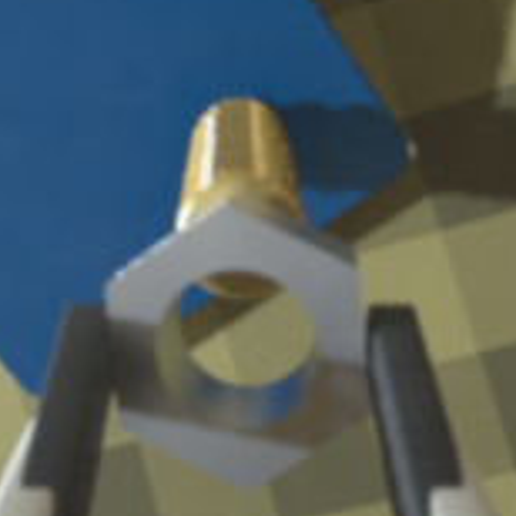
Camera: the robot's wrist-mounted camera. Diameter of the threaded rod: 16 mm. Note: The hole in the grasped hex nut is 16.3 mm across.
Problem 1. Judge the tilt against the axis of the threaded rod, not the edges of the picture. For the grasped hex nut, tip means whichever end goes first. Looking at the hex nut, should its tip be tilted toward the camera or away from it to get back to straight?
toward

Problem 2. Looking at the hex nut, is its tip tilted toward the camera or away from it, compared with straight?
away

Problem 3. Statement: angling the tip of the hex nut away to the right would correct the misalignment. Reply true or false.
false

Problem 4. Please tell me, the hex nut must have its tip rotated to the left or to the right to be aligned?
To the left.

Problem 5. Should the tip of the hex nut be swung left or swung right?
It should be swung left.

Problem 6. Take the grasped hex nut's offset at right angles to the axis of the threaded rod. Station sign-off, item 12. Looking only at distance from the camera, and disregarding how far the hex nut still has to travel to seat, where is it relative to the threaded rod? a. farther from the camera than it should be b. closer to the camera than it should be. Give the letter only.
a
